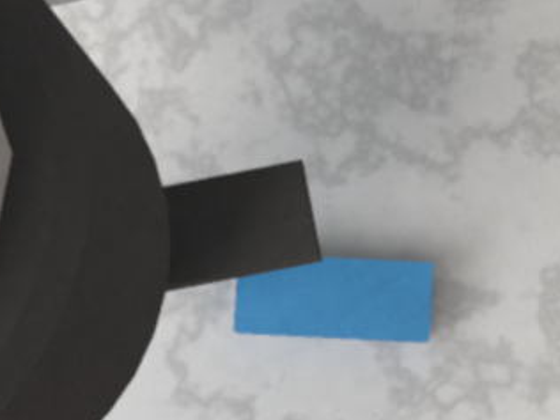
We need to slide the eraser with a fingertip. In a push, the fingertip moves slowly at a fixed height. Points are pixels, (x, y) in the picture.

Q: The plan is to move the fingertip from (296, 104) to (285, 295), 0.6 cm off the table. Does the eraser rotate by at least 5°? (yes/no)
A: yes
